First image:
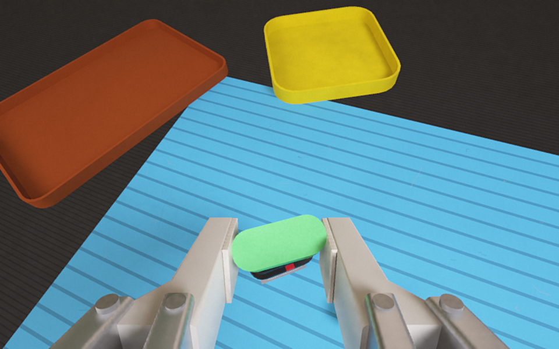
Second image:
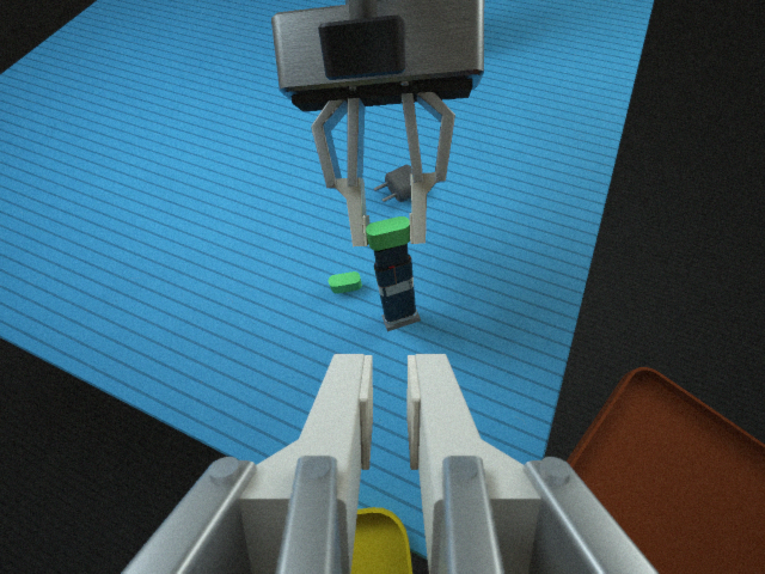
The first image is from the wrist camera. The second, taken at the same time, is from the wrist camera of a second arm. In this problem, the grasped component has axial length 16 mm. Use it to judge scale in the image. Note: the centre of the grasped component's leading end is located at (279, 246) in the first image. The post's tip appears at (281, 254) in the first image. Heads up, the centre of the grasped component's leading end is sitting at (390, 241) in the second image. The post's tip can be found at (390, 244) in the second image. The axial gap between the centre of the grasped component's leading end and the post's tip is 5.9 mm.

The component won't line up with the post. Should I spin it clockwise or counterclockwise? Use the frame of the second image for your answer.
Spin it 5° counterclockwise.

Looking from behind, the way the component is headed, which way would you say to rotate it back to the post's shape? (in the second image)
Counterclockwise.

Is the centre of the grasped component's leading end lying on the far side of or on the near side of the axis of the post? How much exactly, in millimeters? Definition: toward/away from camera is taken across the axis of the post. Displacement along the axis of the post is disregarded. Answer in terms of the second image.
Near side, 2.3 mm

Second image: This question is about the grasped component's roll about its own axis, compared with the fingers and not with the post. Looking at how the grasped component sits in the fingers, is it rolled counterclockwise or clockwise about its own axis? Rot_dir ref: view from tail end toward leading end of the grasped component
Counterclockwise

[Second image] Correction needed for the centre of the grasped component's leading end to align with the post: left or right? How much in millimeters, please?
Left, 0.5 mm
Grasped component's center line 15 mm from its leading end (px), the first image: (279, 242)
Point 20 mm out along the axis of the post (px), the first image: (281, 249)
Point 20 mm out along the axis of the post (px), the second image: (387, 225)
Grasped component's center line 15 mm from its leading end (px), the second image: (388, 226)
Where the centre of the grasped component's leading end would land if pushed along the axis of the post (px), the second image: (391, 246)
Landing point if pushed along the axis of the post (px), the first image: (279, 248)
